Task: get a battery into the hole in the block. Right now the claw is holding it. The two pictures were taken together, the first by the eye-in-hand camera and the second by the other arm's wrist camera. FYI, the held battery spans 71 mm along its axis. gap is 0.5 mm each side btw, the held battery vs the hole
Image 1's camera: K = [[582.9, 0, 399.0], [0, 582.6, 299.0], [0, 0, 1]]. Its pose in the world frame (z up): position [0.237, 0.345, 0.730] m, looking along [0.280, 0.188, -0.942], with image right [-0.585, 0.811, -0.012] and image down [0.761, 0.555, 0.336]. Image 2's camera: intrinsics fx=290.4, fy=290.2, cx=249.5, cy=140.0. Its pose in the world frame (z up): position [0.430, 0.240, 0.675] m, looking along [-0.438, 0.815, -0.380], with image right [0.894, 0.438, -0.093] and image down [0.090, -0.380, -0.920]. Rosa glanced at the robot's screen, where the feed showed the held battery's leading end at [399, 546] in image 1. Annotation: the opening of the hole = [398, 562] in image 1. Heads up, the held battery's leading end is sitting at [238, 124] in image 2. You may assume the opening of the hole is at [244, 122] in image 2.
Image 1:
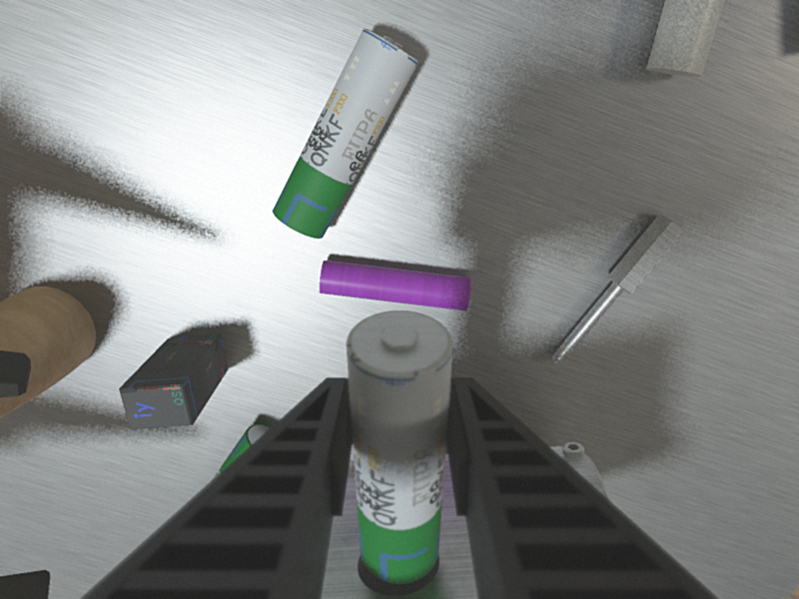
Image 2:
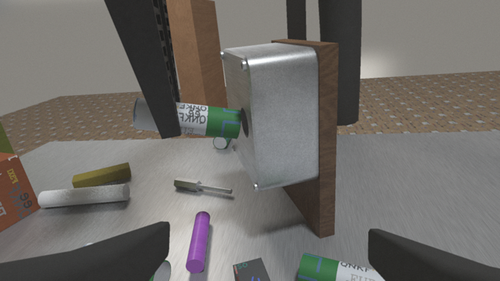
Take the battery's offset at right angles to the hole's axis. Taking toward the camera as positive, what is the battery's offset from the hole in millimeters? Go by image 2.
-0.9 mm
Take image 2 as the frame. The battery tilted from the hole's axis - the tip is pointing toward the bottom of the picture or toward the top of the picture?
down
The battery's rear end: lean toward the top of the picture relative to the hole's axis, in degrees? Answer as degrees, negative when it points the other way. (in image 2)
16
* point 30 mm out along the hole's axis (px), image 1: [387, 467]
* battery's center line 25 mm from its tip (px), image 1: [399, 486]
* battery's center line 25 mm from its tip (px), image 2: [203, 120]
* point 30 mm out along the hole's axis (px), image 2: [203, 129]
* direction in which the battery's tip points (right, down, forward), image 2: [0.97, 0.10, 0.21]
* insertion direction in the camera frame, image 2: [0.96, -0.18, 0.21]
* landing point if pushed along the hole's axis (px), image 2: [244, 123]
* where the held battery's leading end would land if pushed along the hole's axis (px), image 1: [401, 559]
